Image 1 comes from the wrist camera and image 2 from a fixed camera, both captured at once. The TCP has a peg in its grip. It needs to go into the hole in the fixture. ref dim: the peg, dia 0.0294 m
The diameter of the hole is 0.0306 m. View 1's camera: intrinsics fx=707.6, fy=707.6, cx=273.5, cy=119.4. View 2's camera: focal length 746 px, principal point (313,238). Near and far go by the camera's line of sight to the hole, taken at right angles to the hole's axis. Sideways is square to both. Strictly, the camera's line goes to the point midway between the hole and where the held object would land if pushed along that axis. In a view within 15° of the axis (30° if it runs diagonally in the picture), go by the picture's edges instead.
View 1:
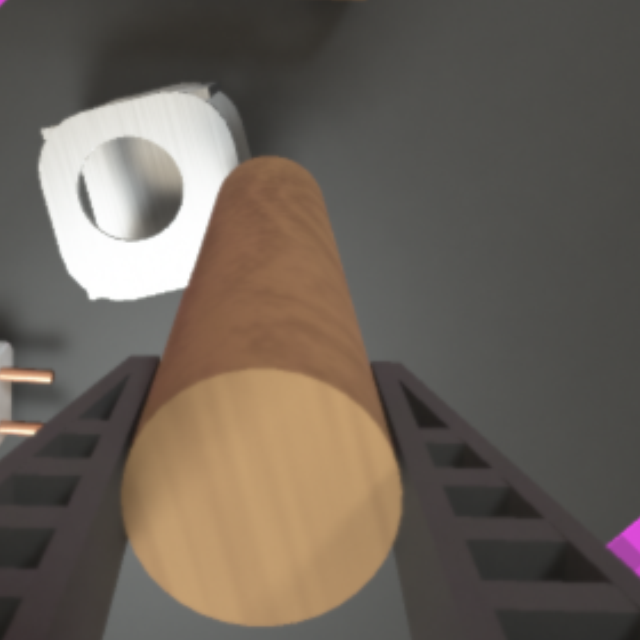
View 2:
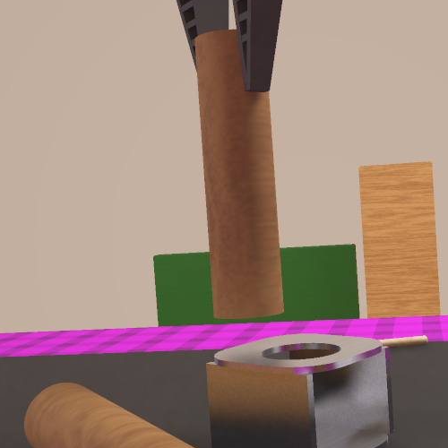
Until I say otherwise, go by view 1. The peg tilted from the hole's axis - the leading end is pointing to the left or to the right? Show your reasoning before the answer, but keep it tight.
Leading end at (269,210)
50 mm back along its center line: (267,277)
If it were straight, that would be at (260,273)
The difference has a component of 8.1 px to the right
At about 5.07 px/mm, that's 8.1 / 5.07 = 1.6 mm
Its back end leans asin(1.6 / 50) = 2° that way, so its leading end points to the left
So: Left
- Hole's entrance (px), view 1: (130,189)
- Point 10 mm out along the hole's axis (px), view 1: (121,197)
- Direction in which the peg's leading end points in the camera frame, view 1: [0.00, -0.14, 0.99]
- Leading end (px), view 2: (249,314)
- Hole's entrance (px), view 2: (300,350)
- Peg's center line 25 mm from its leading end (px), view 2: (244,254)
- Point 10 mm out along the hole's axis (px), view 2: (299,324)
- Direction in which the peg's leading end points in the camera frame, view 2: [0.07, 1.00, 0.02]
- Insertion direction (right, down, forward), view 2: [0.06, 1.00, 0.05]
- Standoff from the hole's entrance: 10.3 mm
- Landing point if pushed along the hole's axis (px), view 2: (250,338)
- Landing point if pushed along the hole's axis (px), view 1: (270,201)

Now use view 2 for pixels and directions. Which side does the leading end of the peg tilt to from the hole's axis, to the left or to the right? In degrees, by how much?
0°
